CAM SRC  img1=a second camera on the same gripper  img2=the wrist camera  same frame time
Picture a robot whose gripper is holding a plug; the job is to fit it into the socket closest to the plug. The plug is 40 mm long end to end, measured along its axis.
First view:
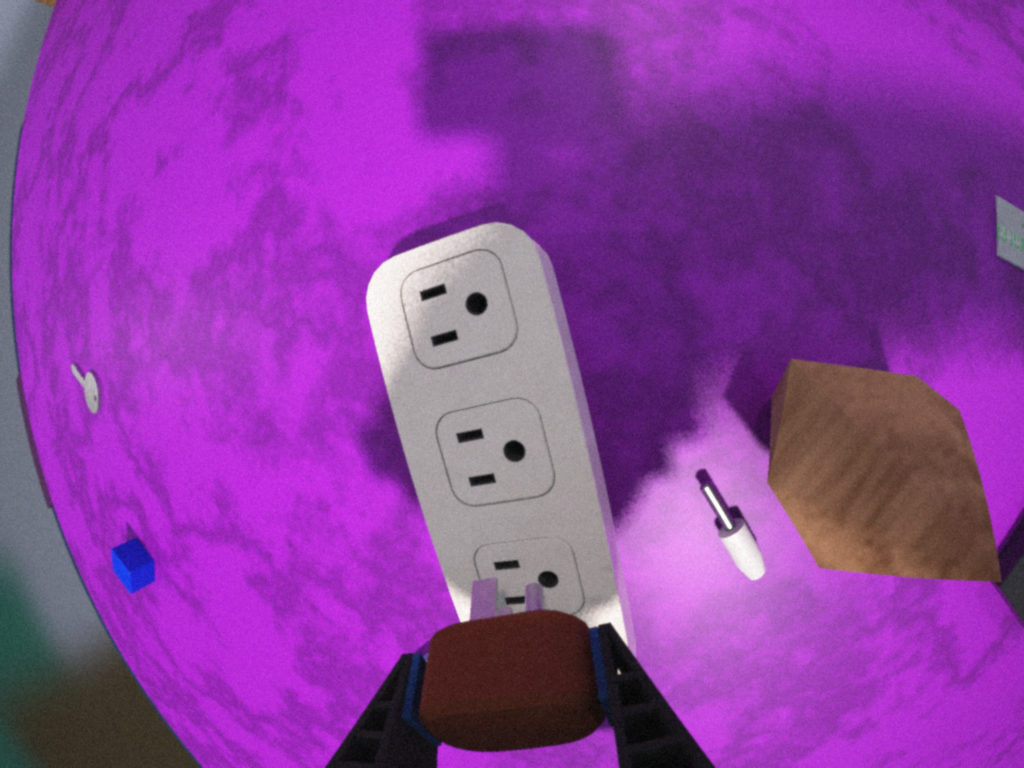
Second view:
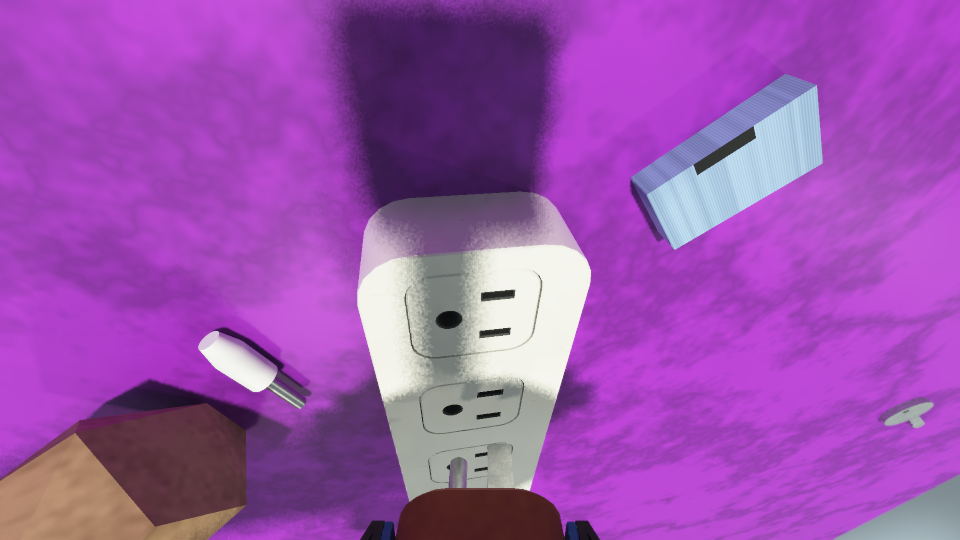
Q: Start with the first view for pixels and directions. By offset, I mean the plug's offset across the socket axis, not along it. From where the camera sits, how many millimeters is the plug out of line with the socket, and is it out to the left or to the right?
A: 3.1 mm, to the left

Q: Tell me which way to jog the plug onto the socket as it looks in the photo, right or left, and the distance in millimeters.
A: Right, 3.1 millimeters

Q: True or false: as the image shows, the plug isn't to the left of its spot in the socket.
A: False

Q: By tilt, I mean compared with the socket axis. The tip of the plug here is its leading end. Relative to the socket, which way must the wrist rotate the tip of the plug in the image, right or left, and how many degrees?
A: Right, 18 degrees

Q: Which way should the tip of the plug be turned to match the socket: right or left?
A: Right

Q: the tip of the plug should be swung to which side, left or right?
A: right

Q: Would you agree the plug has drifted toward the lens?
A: Yes

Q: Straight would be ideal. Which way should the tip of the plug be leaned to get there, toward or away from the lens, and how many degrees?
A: Away from the lens, 10°

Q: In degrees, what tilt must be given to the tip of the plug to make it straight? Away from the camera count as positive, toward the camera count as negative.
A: +10°
